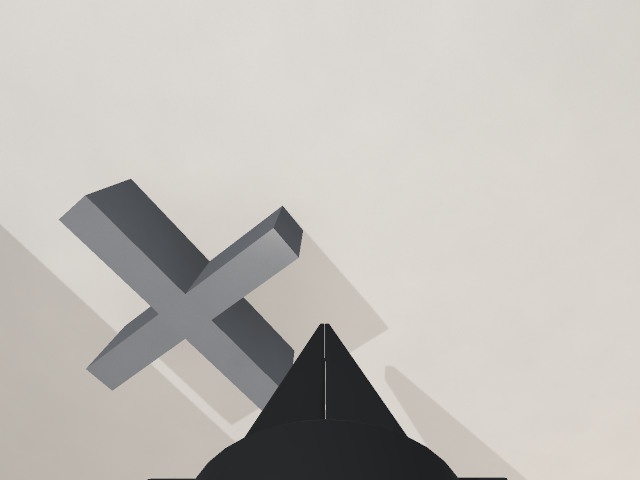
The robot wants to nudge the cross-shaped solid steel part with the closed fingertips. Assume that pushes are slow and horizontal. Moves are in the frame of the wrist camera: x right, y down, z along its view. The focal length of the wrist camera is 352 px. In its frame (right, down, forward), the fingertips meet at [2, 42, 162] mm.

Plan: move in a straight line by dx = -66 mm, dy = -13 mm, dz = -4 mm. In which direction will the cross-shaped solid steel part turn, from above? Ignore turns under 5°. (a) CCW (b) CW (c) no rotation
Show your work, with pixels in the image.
The push goes from [324, 332] to [178, 306].
In the image, it goes mostly left.
The center of mass is at [198, 297]. Projected to the push's height, it's at [190, 308].
The push's line passes through the center of mass.
Pushing left, through the center of mass, slides it with almost no turn.
Answer: c

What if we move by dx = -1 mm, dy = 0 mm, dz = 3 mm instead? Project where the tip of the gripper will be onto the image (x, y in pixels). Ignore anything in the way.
[322, 330]

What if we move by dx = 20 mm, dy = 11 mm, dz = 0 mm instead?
[368, 356]
